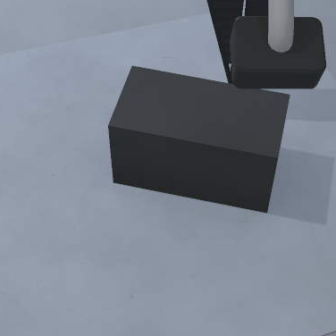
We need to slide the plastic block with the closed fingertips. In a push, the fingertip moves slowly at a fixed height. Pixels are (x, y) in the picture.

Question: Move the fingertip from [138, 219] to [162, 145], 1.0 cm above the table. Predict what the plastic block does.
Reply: It slides, and turns clockwise by about 30° (seen from above).
